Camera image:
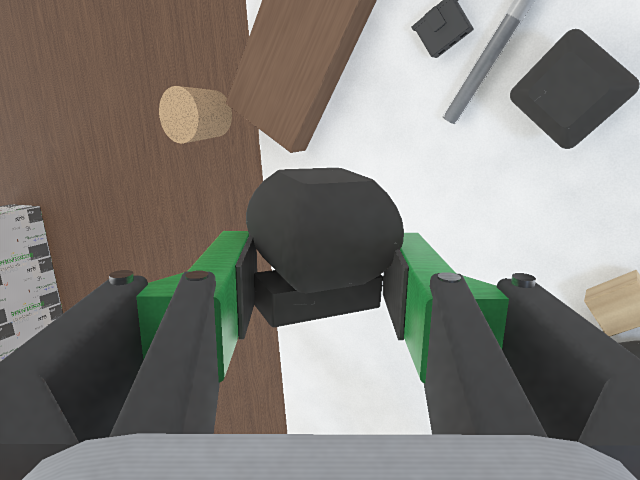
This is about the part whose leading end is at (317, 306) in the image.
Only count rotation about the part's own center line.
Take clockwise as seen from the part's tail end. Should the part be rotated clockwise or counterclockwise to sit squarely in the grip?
Clockwise
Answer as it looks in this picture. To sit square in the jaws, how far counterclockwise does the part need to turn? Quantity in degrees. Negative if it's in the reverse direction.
-25.5
